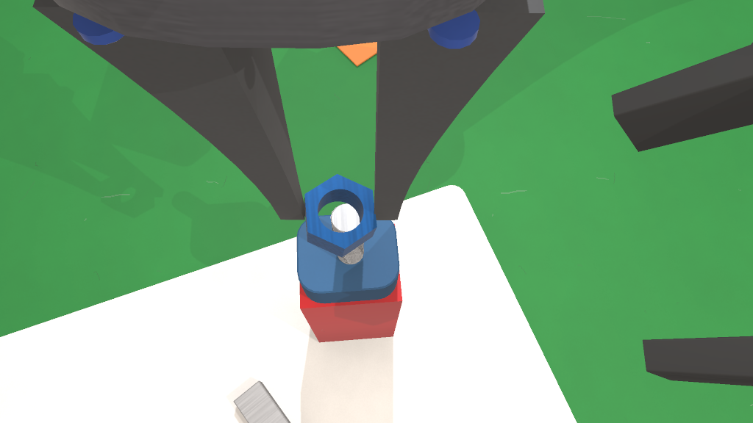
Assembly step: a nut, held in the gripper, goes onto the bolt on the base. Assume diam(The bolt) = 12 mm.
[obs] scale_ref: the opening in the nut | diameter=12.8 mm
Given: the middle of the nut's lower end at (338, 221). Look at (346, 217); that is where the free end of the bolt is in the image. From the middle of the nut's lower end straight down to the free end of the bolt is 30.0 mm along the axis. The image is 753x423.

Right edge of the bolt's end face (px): (362, 215)
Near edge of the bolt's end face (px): (348, 232)
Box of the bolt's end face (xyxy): [330, 203, 362, 232]
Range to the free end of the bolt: 18.6 cm
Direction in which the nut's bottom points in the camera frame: [-0.14, 0.33, 0.93]
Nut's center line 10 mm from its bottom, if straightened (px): (336, 208)
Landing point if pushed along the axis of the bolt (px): (343, 253)
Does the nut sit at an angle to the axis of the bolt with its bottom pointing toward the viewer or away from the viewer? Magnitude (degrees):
Away, 5°
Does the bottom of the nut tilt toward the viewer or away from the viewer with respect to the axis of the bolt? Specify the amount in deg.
Away, 5°
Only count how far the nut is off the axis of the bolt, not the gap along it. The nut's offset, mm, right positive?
-3 mm
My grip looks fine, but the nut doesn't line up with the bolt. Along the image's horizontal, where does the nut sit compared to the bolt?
To the left of it.
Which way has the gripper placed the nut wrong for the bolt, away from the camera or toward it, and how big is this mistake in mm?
Toward the camera, 13 mm.
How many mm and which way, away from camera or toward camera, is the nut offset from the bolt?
13 mm toward the camera.
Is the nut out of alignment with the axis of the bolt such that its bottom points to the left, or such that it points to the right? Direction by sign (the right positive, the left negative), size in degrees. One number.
-6
